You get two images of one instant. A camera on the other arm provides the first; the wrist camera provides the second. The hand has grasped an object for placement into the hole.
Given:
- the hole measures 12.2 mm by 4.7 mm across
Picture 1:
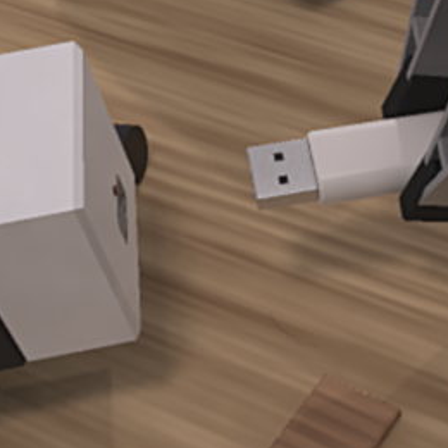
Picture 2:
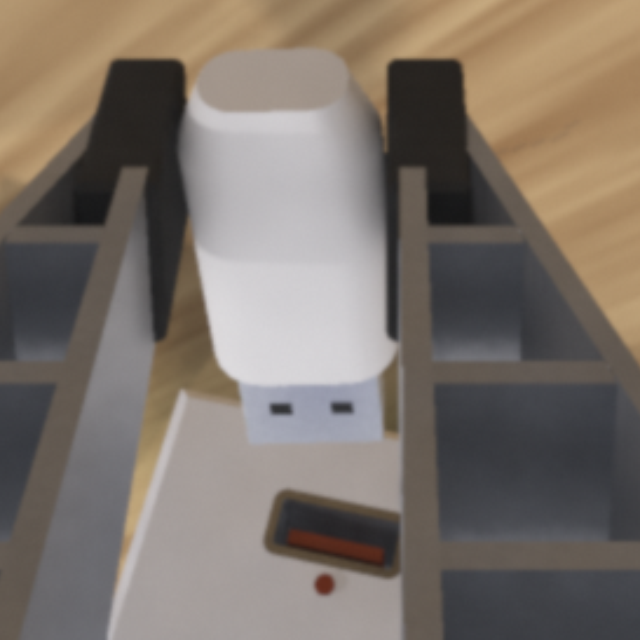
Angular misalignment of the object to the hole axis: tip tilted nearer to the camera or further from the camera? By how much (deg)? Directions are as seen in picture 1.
Nearer, 6 deg

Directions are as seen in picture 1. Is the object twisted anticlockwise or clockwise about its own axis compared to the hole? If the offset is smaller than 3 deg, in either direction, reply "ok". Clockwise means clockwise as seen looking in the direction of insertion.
Anticlockwise

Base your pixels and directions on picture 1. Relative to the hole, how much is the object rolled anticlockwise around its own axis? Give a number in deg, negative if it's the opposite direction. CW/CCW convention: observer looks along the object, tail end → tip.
12

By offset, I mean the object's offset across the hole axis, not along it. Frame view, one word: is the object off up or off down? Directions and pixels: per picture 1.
up

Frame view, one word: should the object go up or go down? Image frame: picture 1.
down

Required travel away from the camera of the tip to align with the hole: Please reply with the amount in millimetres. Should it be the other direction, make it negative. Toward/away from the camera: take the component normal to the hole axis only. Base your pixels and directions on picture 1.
-0.2
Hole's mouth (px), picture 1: (122, 208)
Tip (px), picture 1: (252, 179)
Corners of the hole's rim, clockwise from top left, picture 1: (117, 177), (124, 194), (126, 240), (119, 224)
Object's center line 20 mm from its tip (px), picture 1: (354, 162)
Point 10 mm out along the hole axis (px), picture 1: (173, 198)
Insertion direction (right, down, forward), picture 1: [-0.98, 0.19, -0.06]
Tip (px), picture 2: (317, 420)
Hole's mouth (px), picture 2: (337, 533)
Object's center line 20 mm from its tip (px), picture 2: (299, 287)
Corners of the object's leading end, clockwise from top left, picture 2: (252, 399), (384, 396), (384, 442), (248, 445)
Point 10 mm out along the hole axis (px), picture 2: (333, 491)
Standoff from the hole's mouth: 25.6 mm
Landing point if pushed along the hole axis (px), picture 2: (328, 536)
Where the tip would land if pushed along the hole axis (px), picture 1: (121, 204)

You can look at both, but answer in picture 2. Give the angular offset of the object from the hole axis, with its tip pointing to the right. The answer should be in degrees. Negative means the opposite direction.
1

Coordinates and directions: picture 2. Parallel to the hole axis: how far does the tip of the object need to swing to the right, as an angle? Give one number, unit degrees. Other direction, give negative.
-1
